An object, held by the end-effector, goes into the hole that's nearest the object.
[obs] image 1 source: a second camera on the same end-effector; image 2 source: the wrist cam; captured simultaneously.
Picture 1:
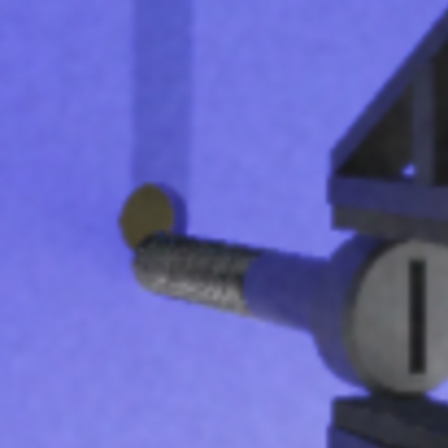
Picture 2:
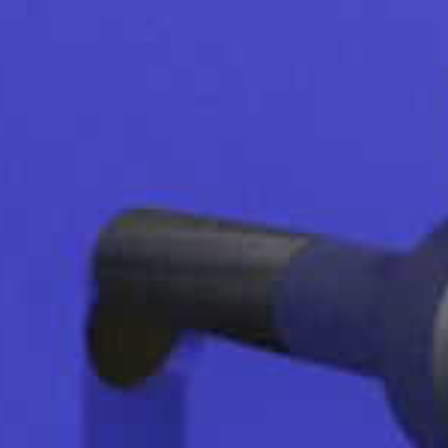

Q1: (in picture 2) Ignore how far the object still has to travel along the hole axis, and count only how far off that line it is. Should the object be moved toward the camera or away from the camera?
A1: away from the camera

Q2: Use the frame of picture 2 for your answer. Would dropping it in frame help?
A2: Yes

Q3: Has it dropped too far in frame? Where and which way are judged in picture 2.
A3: No

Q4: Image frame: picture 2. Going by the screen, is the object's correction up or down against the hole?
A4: The correction is down on the screen.
